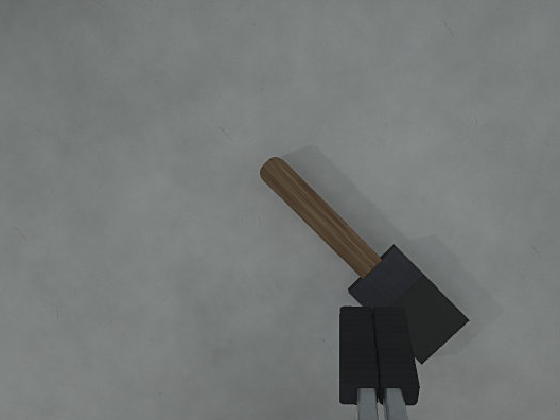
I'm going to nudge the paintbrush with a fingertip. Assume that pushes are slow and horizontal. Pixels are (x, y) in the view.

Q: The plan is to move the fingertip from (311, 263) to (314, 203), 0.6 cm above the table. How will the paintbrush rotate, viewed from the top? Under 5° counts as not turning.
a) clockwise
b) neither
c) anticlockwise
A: a
